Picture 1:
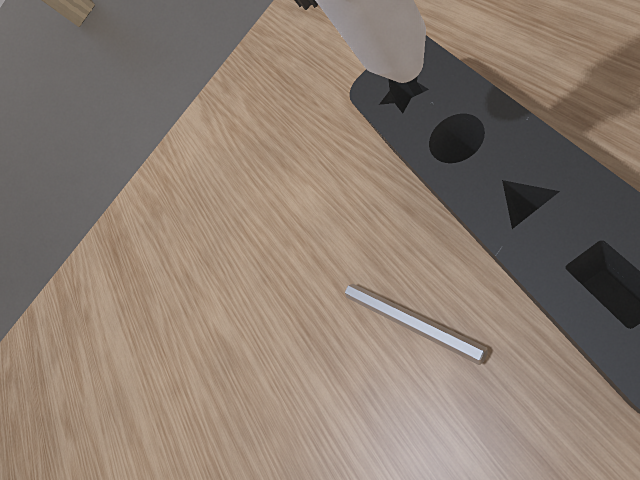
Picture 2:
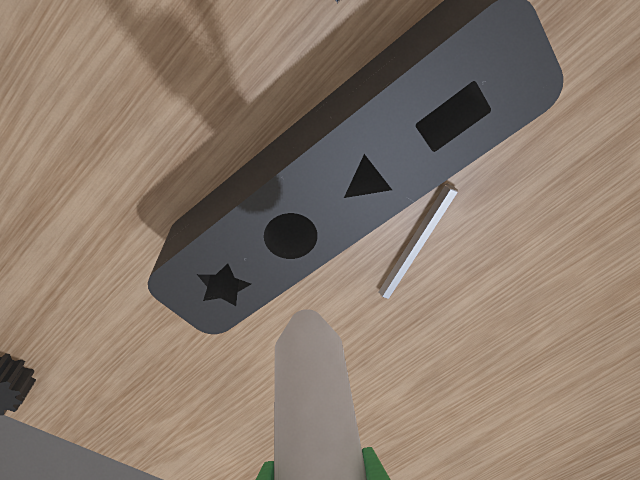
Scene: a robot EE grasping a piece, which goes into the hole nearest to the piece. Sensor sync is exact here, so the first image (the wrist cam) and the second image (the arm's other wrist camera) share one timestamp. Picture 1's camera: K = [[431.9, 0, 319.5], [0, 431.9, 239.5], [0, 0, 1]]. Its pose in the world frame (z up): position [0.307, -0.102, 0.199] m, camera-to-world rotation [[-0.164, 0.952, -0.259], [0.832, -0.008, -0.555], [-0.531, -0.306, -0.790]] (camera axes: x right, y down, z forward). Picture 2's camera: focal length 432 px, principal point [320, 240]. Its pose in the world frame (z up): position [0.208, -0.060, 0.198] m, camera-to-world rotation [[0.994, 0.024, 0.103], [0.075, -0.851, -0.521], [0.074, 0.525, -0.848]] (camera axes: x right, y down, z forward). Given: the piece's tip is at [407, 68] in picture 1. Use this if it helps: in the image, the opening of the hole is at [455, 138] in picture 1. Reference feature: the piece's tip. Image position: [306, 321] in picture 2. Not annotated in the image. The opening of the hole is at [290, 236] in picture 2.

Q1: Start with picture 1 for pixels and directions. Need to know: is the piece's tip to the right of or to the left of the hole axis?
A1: Left
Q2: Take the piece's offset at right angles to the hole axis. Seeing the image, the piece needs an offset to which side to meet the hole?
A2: The right
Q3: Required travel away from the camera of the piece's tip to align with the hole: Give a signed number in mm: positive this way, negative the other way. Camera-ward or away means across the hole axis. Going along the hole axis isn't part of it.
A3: 3.4
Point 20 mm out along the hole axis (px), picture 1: [440, 111]
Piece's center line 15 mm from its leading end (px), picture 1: [387, 35]
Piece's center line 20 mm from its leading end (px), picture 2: [310, 370]
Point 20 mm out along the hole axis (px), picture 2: [291, 264]
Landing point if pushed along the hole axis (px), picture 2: [300, 237]
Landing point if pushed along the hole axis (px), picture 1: [454, 147]
